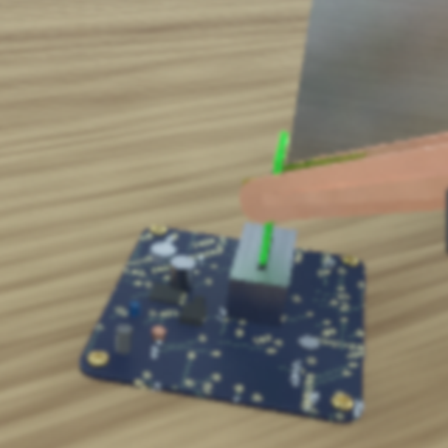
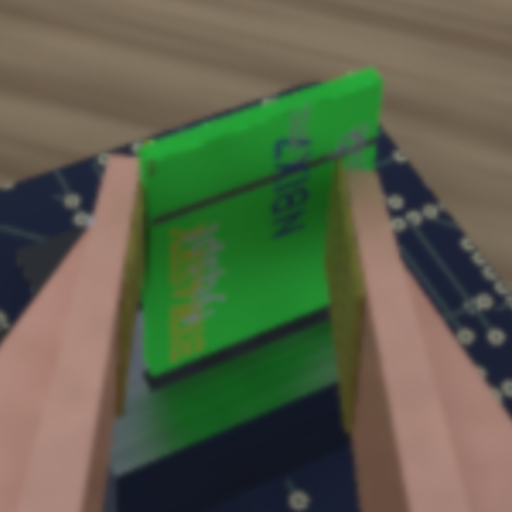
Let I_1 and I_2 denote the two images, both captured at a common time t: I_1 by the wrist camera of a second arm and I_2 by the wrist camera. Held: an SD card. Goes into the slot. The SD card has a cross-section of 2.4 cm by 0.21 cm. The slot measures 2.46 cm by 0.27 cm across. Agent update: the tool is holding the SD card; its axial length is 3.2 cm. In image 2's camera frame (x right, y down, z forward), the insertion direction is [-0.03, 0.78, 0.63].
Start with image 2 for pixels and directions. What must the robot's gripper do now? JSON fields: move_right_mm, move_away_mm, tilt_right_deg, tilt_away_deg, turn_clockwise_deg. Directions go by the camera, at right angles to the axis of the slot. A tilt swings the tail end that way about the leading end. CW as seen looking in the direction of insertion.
{"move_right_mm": 0.0, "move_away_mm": 0.0, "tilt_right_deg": 0, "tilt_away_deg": 0, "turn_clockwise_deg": 0}

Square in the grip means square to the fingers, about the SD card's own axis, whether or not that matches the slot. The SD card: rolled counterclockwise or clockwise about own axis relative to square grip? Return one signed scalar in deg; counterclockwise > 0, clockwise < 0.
28
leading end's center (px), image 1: [266, 246]
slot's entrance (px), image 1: [265, 252]
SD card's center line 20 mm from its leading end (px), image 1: [275, 184]
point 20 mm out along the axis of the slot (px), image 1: [274, 191]
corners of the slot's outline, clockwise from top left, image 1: [264, 234], [273, 236], [265, 271], [256, 270]
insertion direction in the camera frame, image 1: [-0.07, 0.86, 0.50]
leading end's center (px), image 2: [253, 326]
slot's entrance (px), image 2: [253, 338]
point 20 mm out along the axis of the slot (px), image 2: [259, 214]
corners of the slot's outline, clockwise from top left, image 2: [140, 372], [347, 288], [360, 306], [151, 392]
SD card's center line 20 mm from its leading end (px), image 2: [260, 199]
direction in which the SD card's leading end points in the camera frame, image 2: [-0.03, 0.78, 0.63]
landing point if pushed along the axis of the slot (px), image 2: [252, 338]
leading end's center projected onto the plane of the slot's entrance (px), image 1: [265, 252]

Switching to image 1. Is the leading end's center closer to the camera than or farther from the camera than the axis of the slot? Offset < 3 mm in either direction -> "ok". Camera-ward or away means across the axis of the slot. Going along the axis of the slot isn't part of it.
ok
